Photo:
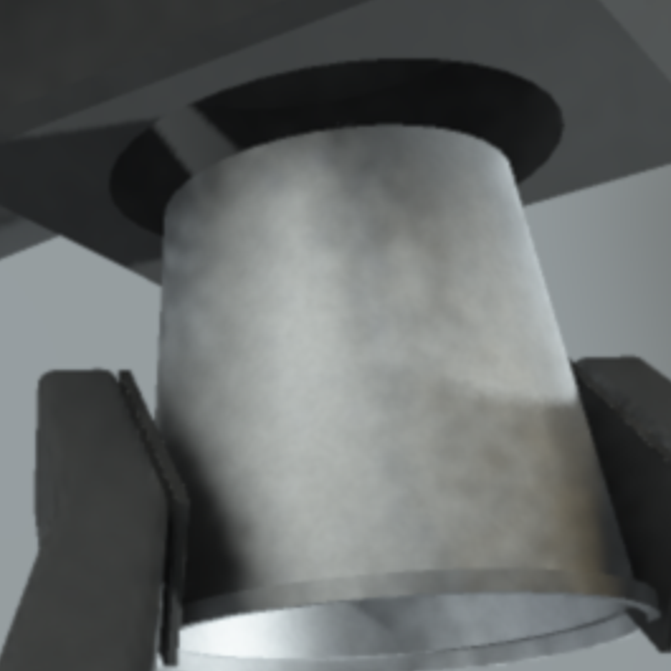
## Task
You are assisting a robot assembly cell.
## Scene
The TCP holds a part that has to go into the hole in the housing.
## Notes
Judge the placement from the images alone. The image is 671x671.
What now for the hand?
It's lined up and straight, so guide it straight in.
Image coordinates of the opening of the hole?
(329,165)
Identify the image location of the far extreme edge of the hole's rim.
(339,245)
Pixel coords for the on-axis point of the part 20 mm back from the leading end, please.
(355,382)
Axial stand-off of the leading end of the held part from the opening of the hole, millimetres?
4.1 mm
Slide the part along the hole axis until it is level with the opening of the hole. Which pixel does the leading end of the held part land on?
(329,166)
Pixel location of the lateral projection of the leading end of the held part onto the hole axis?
(333,201)
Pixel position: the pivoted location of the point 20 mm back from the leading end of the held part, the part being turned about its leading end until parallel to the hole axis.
(356,382)
